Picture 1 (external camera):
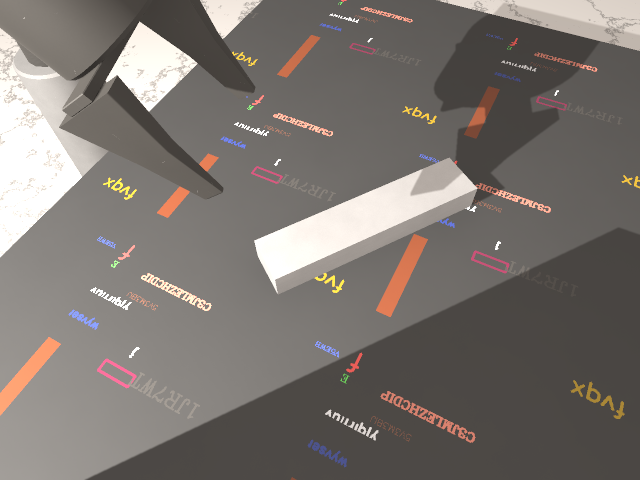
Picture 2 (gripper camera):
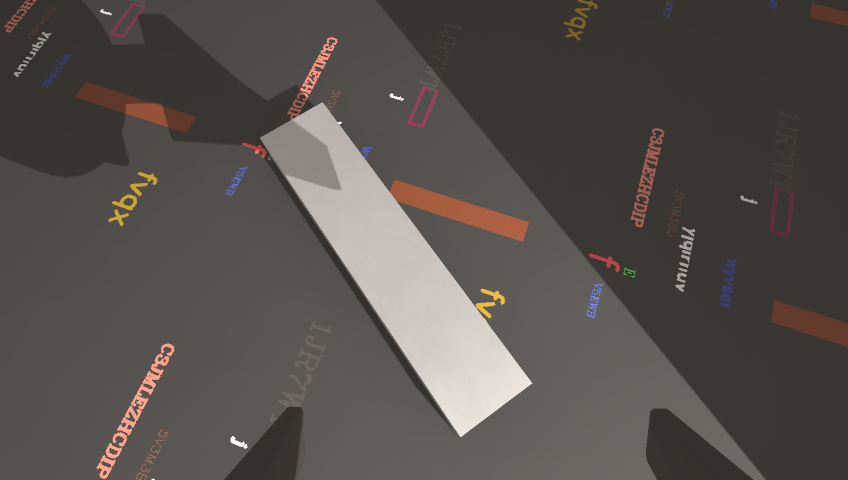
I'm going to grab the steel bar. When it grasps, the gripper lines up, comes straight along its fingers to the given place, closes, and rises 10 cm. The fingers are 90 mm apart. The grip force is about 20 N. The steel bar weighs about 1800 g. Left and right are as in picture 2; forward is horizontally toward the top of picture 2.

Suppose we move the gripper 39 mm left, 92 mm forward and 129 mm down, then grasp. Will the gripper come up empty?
Yes

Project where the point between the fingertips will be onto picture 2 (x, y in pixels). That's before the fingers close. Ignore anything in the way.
(384, 258)

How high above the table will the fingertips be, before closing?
15 mm
